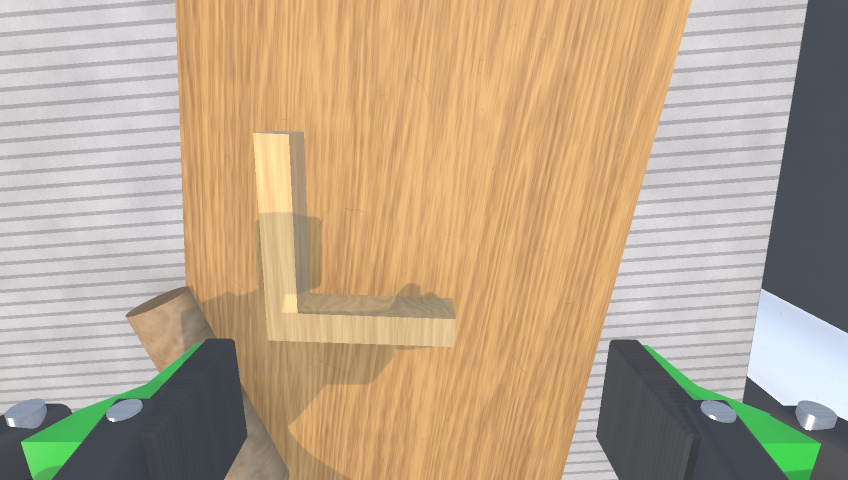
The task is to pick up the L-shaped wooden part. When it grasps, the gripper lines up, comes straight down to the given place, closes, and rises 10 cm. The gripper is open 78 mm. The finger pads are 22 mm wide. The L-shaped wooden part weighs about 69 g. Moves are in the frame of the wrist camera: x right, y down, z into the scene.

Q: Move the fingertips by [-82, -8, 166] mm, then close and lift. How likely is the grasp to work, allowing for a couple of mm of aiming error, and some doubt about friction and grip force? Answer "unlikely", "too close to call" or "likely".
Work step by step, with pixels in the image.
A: Open fingertips: [223, 280] and [352, 281]
Their height above the table: 16 mm
Way in: clear.
The fingers overlap it by 14 mm from their tips.
Width at the pads: 18 mm
Once gripped, the pads press on it head-on.
Weight: about 69 g
Center of mass: [327, 274], 25 mm horizontally from the middle of where it's gripped
The pads can hold that.
Answer: likely

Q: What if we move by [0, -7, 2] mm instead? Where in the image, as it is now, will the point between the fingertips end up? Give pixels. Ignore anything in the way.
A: [422, 352]

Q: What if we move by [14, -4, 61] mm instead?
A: [460, 318]

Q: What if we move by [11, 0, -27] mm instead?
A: [492, 450]

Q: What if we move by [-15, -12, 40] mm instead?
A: [375, 305]

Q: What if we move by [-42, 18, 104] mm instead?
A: [332, 348]

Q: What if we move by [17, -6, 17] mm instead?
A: [486, 341]

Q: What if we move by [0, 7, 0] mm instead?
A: [422, 420]
